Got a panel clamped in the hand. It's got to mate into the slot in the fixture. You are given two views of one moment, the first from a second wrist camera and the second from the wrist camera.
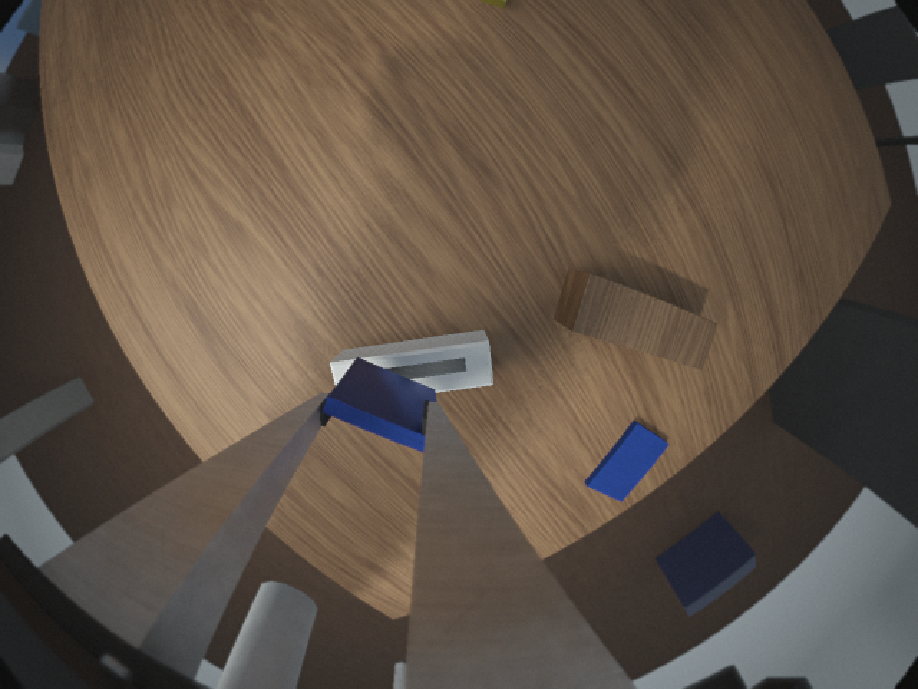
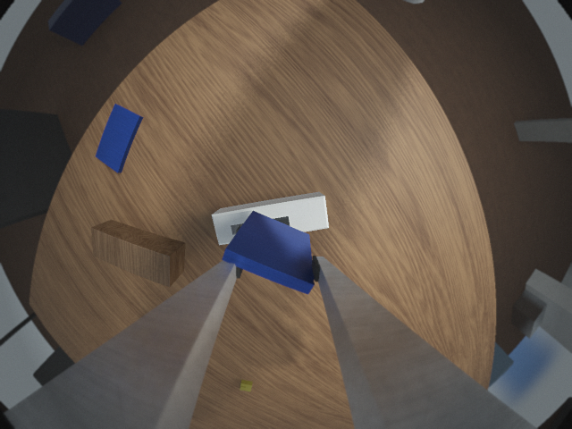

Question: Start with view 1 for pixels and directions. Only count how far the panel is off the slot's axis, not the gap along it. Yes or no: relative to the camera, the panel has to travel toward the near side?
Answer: Yes
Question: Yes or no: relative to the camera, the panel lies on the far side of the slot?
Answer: Yes
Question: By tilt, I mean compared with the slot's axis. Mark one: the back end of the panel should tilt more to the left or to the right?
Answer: left
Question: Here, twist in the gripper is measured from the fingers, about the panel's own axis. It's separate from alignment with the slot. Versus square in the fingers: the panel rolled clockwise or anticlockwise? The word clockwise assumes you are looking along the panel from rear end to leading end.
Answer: Clockwise
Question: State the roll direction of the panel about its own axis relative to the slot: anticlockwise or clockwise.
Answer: Clockwise
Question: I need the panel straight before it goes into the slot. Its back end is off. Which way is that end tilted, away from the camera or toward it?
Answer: Toward the camera.
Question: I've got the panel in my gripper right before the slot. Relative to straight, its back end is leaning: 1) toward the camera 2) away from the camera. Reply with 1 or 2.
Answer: 1
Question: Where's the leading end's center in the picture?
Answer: [394, 378]
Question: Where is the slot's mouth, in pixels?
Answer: [424, 370]
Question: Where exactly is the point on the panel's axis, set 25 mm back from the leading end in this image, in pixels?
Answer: [390, 394]
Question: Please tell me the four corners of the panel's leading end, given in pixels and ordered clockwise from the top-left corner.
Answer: [357, 356], [435, 389], [430, 400], [353, 367]
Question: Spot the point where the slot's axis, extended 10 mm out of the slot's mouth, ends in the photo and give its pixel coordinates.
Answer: [423, 376]
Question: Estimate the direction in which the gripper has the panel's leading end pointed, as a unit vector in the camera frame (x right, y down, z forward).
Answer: [-0.12, -0.19, 0.98]
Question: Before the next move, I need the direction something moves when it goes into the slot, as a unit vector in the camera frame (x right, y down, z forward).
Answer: [-0.04, -0.26, 0.96]
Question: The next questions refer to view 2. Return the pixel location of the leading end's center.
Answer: [279, 226]
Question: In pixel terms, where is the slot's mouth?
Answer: [259, 225]
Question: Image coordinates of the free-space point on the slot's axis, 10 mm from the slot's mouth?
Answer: [258, 229]
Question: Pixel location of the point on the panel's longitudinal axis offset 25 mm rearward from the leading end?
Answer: [276, 240]
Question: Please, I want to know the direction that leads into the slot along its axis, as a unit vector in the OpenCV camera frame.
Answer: [-0.02, -0.22, 0.98]
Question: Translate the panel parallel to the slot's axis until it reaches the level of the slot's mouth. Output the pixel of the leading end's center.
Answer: [279, 223]
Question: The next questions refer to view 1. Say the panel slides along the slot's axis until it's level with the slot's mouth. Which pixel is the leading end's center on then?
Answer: [396, 373]
